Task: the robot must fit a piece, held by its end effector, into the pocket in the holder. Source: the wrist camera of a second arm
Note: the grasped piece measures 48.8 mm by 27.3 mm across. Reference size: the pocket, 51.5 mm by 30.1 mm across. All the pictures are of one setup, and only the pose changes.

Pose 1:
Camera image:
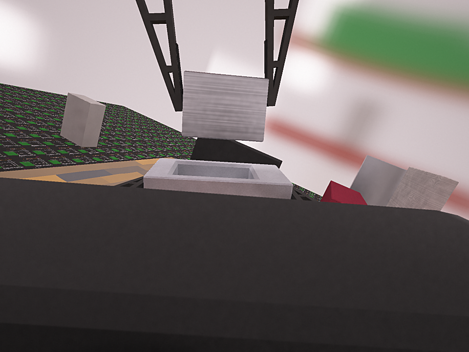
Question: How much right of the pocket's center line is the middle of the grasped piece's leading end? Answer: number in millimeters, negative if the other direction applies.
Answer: 3.9
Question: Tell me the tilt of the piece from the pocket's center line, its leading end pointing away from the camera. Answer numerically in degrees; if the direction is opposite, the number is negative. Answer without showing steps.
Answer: -7.9
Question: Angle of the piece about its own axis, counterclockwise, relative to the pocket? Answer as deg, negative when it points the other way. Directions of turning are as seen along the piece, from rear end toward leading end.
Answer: 0.0
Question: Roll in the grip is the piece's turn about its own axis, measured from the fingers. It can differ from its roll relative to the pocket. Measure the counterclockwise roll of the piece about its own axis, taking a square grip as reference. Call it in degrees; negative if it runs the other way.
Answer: 1.1

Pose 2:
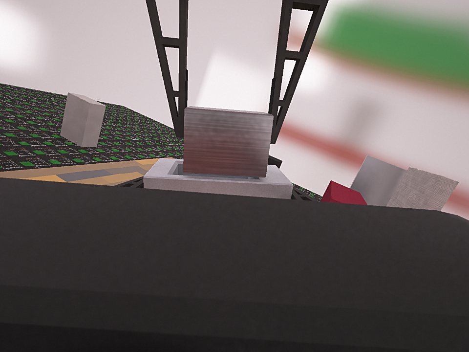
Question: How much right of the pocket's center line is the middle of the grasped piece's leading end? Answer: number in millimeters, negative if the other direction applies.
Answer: 6.4
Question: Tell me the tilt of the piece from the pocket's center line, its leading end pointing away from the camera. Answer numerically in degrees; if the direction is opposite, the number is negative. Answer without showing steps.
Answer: 0.0
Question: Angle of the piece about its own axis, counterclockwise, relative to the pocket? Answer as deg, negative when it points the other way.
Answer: 0.2
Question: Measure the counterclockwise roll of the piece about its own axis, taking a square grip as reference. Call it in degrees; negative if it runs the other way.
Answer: 0.0

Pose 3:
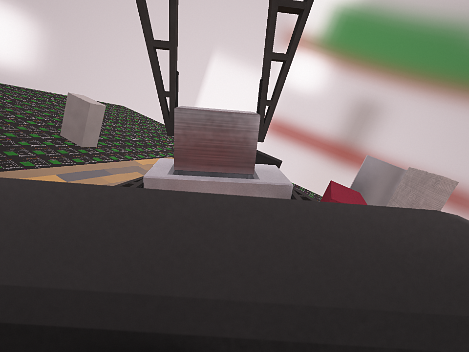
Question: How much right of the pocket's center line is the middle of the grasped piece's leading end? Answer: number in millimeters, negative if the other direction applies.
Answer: 0.0
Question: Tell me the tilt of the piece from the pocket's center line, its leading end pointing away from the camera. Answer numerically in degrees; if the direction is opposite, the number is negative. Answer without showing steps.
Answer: 0.0
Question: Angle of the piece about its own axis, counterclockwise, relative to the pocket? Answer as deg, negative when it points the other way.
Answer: 0.0
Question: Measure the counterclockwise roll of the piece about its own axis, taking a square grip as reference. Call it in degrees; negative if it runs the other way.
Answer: 0.0

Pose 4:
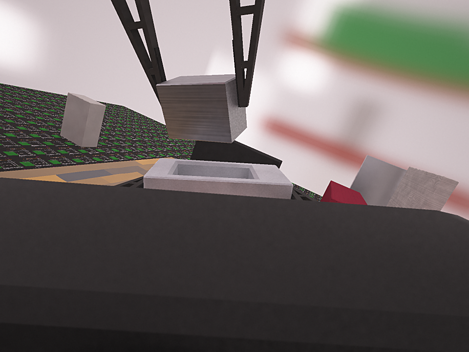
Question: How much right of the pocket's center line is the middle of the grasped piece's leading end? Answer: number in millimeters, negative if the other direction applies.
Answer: -5.4
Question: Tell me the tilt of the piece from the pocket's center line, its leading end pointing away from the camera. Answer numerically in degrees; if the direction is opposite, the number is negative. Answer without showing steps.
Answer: 12.9
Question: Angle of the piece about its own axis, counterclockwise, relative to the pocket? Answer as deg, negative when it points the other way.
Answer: -27.7
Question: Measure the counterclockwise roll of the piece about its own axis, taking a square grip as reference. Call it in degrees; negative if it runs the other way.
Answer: -6.8

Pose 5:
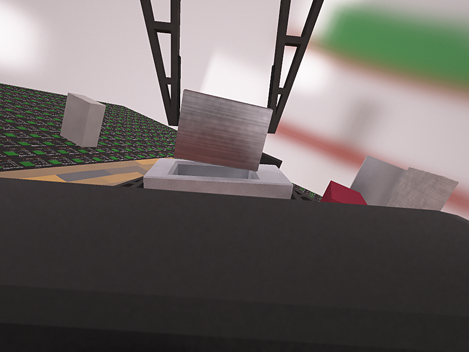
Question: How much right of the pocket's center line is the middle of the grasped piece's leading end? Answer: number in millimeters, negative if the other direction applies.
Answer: 0.0
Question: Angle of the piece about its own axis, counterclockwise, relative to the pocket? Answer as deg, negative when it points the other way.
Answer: 4.6
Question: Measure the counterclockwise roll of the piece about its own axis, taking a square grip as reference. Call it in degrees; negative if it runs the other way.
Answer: 6.1

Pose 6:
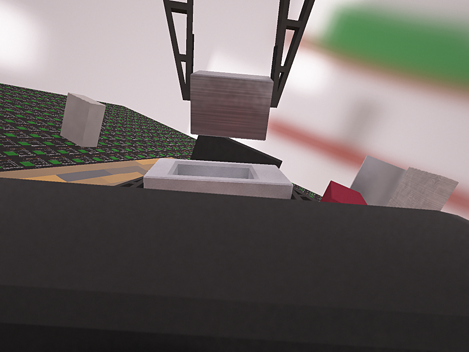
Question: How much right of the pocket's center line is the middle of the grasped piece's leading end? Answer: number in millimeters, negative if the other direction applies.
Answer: 8.4
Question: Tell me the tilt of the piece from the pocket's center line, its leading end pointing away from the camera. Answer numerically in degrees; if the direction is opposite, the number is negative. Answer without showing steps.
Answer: 10.0
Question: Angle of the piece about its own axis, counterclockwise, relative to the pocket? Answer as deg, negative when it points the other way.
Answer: -6.2
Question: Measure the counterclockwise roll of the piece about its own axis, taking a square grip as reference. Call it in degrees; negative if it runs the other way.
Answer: -12.1

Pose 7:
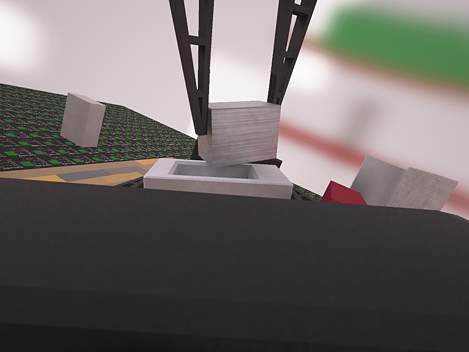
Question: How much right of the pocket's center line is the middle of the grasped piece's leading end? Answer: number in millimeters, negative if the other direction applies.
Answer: 15.1
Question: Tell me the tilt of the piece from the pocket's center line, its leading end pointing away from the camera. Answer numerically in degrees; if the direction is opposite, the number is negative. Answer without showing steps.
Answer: 6.5
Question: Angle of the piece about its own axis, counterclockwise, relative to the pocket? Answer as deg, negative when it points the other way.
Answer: 22.4
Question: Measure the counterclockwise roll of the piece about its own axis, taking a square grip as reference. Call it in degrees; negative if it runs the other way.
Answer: -9.2

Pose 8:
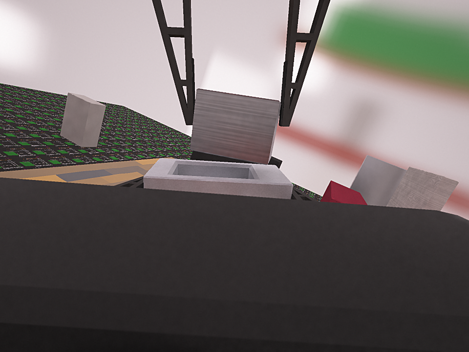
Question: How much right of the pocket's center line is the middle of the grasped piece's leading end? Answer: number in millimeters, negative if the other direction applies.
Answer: 11.3
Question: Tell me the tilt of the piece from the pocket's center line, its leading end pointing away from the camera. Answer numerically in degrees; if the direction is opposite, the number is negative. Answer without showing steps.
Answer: -2.2
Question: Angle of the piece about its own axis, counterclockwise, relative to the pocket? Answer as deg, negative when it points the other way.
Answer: -17.2
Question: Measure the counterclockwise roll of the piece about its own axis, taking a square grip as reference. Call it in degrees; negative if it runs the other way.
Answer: -16.9
